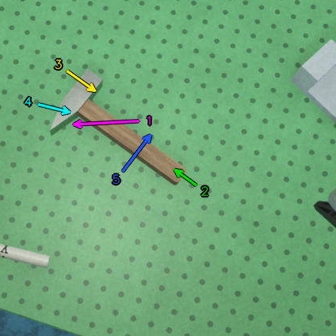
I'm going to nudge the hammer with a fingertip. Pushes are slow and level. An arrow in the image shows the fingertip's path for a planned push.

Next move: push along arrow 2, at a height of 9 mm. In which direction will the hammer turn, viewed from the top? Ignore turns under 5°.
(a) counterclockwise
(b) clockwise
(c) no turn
c
